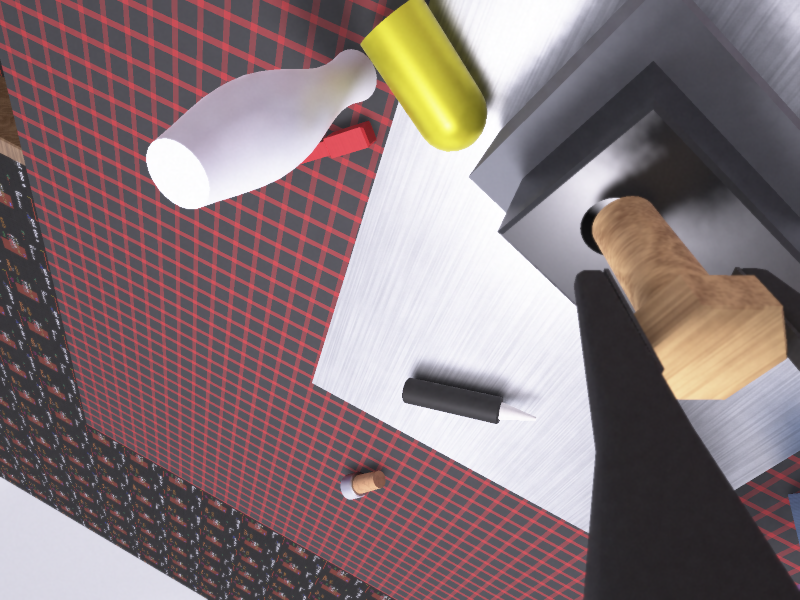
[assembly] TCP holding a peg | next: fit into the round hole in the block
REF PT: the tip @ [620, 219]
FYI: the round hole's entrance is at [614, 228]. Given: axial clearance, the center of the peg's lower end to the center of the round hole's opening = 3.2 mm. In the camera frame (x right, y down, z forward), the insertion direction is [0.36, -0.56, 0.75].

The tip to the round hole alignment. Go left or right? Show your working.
Tip at [620, 219], round hole at [614, 228]
Gap along the axis ≈ 3.2 mm
Pushed straight in, it lands at [621, 214]
Its miss has a component of 5.2 px right
Scale that way ≈ 4.12 px/mm
Offset = 5.2 / 4.12 = 1.3 mm
Final answer: left

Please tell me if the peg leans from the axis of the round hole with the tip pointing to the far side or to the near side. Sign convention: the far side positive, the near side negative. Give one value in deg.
-5

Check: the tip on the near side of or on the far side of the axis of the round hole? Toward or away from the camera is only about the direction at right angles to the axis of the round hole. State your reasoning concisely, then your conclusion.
Tip at [620, 219], round hole at [614, 228]
Gap along the axis ≈ 3.2 mm
Pushed straight in, it lands at [621, 214]
Its miss has a component of 14.3 px to the near side
Scale that way ≈ 3.45 px/mm
Offset = 14.3 / 3.45 = 4.1 mm
Final answer: near side

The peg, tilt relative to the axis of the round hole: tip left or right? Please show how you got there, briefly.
Tip at [620, 219]
30 mm back along its center line: [670, 292]
If it were straight, that would be at [615, 283]
The difference has a component of 56.7 px right
At about 5.25 px/mm, that's 56.7 / 5.25 = 10.8 mm
Its tail end leans asin(10.8 / 30) = 21° that way, so its tip points left
Final answer: left
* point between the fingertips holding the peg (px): [668, 276]
